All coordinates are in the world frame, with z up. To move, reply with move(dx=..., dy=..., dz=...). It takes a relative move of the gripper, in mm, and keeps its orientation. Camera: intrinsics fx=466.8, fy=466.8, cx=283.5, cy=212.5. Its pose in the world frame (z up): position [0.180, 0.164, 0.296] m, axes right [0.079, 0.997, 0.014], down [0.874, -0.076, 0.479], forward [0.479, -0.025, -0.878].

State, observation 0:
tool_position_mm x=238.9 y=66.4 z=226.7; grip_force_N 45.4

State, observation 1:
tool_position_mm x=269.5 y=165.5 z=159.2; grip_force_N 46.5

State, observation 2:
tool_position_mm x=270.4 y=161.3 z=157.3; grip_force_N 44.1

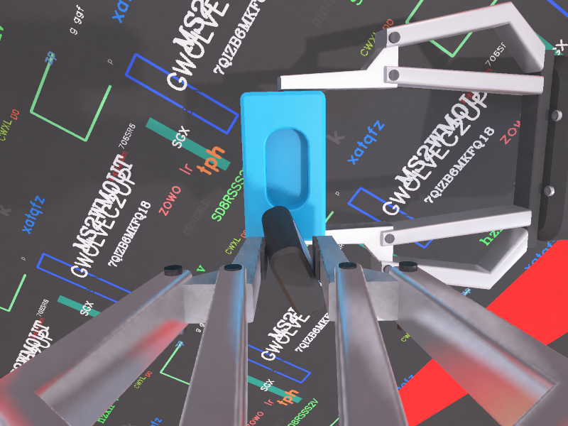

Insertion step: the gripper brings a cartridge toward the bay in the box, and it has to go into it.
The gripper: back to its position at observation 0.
move(dx=-31.5, dy=-94.9, dz=69.4)
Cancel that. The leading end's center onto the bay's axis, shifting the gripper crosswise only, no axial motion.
move(dx=-22.8, dy=2.5, dz=-6.7)
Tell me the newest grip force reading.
44.1 N
